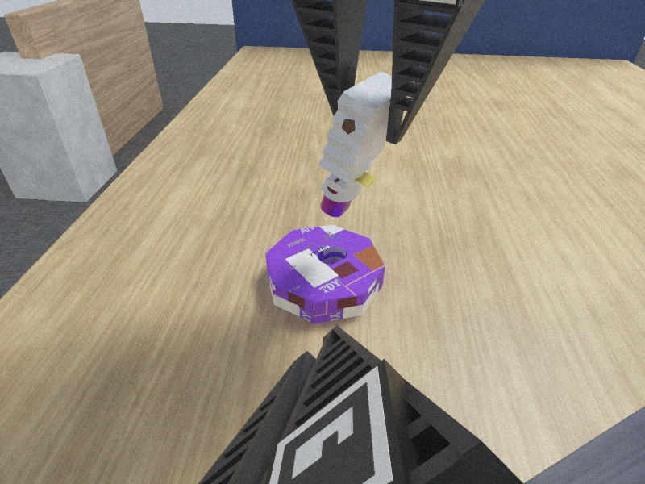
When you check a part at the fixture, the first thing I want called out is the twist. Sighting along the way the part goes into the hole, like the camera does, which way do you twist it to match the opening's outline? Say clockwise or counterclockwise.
clockwise

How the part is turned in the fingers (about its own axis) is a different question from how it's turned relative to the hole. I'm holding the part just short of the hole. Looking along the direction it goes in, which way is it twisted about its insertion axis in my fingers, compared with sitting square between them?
Counterclockwise

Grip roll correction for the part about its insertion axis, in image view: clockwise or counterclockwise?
clockwise

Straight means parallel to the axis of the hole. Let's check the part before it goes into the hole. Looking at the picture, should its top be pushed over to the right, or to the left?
Left

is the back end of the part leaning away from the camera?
no
